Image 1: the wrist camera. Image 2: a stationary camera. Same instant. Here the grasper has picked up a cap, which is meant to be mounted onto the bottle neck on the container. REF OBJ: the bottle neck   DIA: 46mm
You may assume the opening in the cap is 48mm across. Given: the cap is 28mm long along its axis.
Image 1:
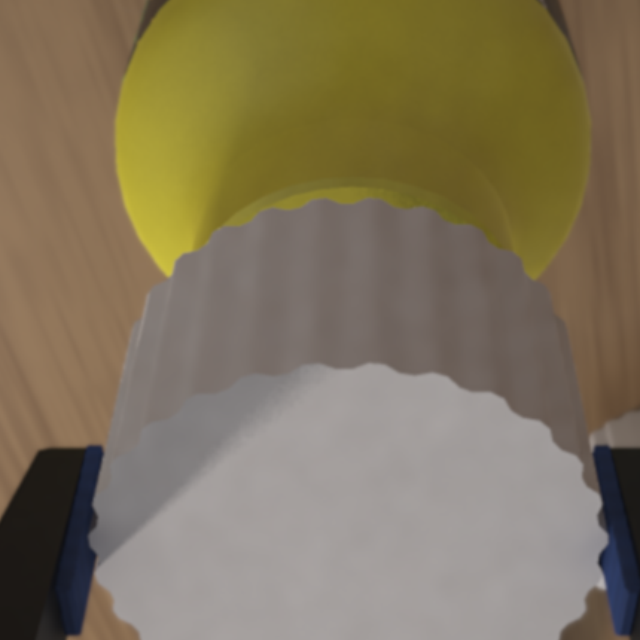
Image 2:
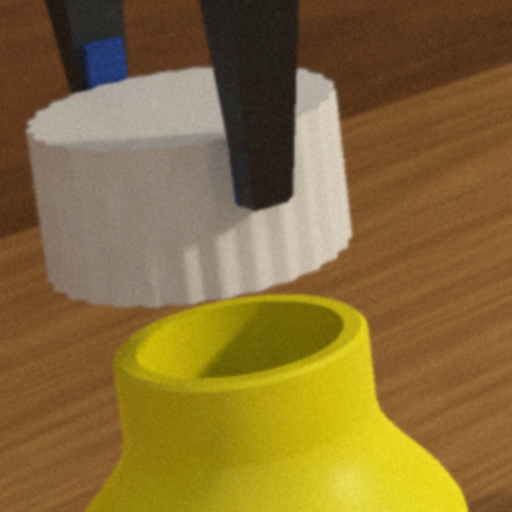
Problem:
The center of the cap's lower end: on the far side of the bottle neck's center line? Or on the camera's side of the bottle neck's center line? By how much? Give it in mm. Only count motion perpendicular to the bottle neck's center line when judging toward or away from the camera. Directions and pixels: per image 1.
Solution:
5.6 mm to the camera's side
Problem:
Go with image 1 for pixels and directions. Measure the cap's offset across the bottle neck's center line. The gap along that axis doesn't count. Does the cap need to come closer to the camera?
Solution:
No.
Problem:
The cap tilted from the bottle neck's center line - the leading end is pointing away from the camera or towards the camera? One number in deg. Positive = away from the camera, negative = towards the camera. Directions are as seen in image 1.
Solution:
0
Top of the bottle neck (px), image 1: (352, 325)
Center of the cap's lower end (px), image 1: (349, 383)
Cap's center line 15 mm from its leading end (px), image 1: (348, 472)
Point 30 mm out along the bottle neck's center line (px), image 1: (352, 486)
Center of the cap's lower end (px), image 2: (201, 252)
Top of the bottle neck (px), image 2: (240, 337)
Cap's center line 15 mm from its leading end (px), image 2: (191, 173)
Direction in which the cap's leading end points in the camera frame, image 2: [0.07, 0.97, 0.22]
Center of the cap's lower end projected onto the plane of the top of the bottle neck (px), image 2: (214, 347)
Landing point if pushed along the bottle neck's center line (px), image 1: (350, 292)
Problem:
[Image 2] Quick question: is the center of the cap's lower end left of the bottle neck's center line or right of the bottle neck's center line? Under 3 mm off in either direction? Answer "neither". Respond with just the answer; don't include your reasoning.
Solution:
Left
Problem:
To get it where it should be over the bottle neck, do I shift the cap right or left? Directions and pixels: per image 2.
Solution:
right
